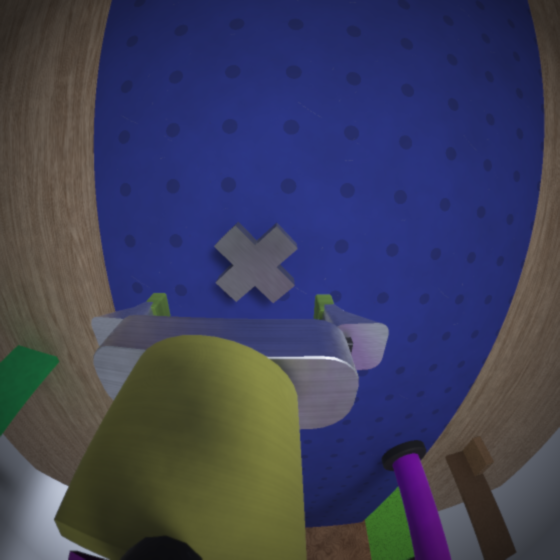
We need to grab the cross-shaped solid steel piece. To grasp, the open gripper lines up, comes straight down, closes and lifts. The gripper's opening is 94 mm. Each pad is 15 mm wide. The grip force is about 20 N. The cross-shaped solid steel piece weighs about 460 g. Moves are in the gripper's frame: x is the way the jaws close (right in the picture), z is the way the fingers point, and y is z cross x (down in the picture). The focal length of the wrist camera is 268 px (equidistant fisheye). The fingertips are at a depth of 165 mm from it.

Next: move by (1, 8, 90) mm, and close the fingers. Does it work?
Yes
